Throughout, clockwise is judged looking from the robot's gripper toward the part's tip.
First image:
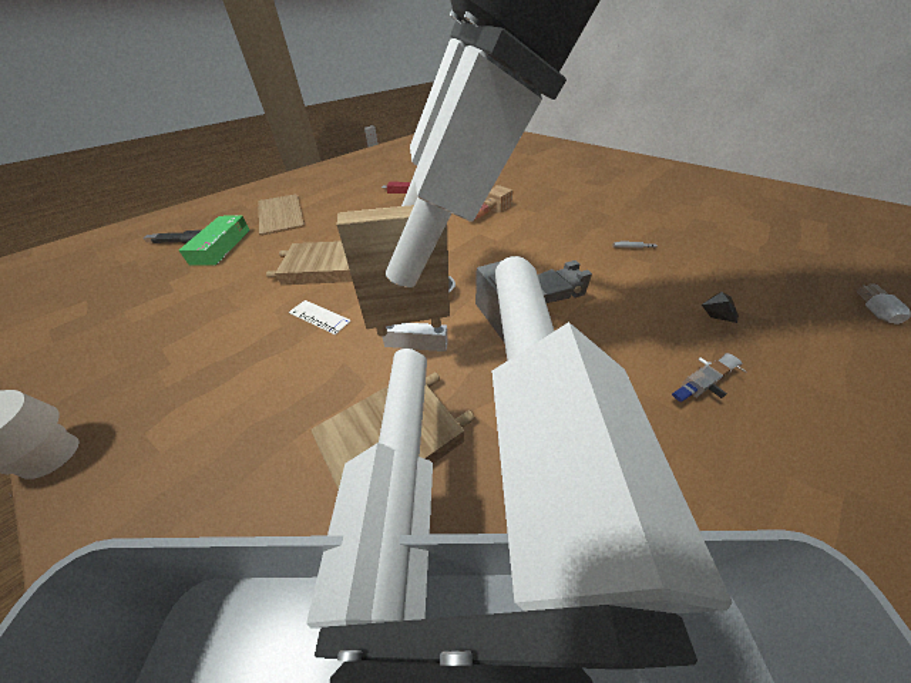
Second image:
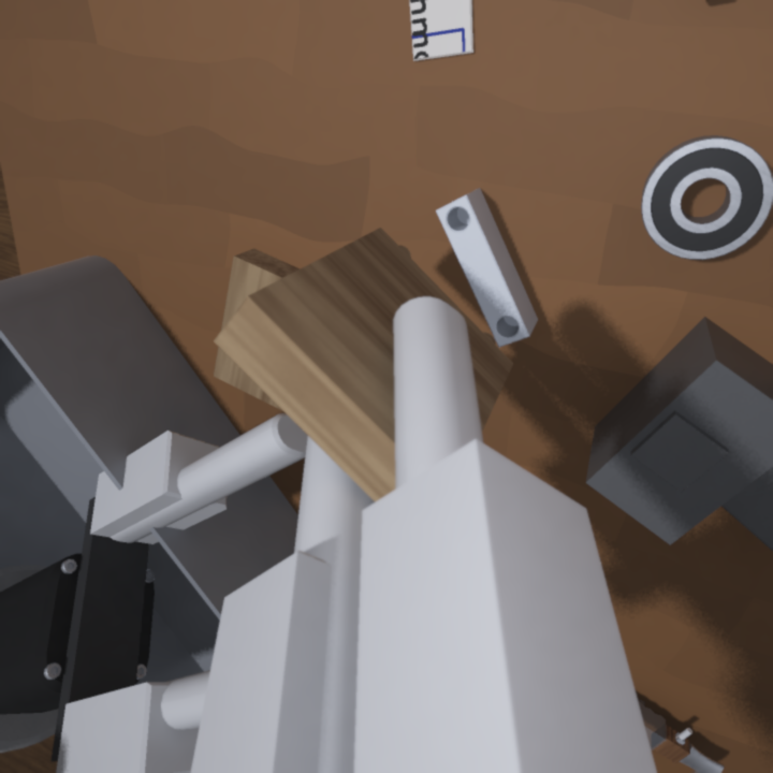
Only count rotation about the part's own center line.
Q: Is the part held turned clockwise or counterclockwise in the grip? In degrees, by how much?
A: counterclockwise, 4 degrees

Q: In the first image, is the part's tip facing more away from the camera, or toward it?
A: away
